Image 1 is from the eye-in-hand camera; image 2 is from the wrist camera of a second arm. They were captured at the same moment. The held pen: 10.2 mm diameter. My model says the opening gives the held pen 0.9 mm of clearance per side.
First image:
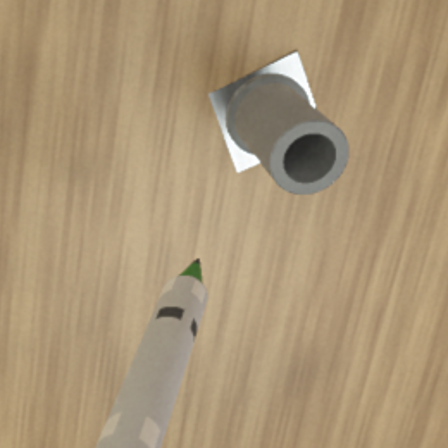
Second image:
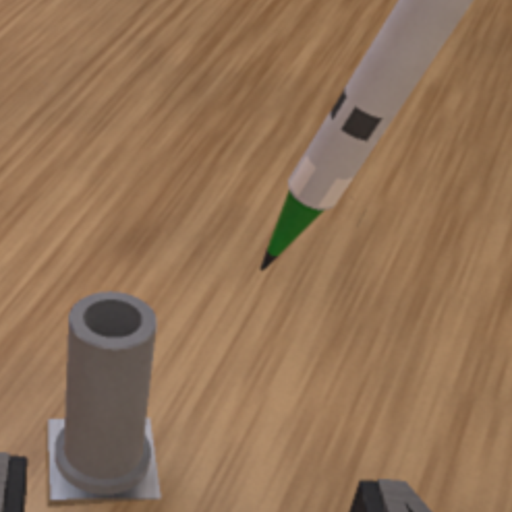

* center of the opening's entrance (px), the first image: (309, 158)
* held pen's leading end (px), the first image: (197, 260)
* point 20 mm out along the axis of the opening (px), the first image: (335, 185)
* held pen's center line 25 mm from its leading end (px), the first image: (182, 300)
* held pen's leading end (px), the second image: (261, 269)
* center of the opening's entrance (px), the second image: (112, 318)
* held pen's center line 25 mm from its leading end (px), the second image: (317, 182)
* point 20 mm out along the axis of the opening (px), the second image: (118, 239)
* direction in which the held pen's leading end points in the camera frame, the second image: [-0.26, 0.65, 0.72]
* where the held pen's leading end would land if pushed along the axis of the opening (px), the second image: (259, 282)
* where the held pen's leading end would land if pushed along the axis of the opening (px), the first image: (195, 254)
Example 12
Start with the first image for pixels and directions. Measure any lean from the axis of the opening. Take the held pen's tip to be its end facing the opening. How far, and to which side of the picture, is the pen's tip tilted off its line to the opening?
17° to the right
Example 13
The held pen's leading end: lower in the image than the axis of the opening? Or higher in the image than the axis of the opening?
lower
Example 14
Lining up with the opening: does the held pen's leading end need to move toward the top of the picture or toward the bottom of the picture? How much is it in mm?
25.0 mm up
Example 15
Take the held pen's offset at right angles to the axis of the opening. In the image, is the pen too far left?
Yes
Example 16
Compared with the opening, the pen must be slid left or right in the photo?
Right
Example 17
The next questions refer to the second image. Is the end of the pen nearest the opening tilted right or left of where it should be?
left
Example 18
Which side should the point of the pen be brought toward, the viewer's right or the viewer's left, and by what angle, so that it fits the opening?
The viewer's right, 17°
